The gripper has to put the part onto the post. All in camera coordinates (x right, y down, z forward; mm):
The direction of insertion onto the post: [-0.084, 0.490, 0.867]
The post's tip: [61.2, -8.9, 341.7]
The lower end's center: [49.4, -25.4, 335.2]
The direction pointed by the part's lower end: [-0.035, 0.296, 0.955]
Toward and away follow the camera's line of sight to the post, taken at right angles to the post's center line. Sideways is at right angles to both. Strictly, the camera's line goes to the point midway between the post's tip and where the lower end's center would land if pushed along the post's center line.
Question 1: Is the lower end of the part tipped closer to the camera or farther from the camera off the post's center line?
Farther

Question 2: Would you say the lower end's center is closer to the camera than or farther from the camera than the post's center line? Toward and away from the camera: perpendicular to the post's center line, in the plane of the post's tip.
Farther

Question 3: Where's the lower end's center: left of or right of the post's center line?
Left
